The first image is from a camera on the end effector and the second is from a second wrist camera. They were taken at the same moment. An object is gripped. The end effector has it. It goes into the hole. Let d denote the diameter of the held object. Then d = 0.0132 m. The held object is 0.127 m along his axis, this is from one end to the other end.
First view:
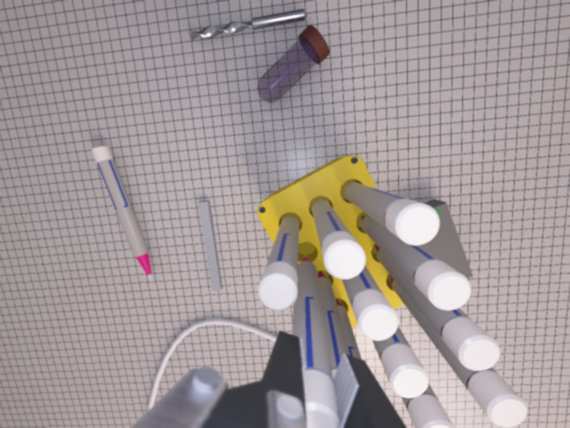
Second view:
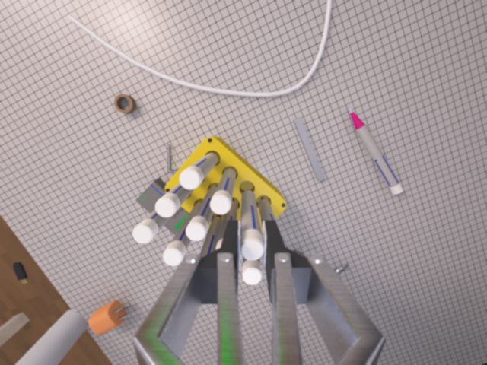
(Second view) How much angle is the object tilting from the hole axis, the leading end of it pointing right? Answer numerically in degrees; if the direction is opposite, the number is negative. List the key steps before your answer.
Leading end at [247, 189]
50 mm back along its center line: [248, 204]
If it were straight, that would be at [248, 204]
The difference has a component of 0.0 px right
At about 1.16 px/mm, that's 0.0 / 1.16 = 0.0 mm
Its tail end leans asin(0.0 / 50) = 0° that way
Answer: 0
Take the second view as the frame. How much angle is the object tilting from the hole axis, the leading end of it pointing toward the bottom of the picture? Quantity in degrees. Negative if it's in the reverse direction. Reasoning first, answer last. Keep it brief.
Leading end at [247, 189]
50 mm back along its center line: [248, 204]
If it were straight, that would be at [248, 204]
The difference has a component of 0.0 px toward the top of the picture
At about 1.11 px/mm, that's 0.0 / 1.11 = 0.0 mm
Its tail end leans asin(0.0 / 50) = 0° that way
Answer: 0
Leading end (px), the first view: [305, 256]
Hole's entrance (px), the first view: [306, 253]
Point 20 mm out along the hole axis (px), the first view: [306, 263]
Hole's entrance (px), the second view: [247, 188]
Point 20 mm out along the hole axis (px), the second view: [247, 193]
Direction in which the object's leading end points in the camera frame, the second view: [0.00, -0.23, 0.97]
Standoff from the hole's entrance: 6.2 mm
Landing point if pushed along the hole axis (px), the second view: [247, 188]
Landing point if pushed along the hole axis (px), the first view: [305, 253]
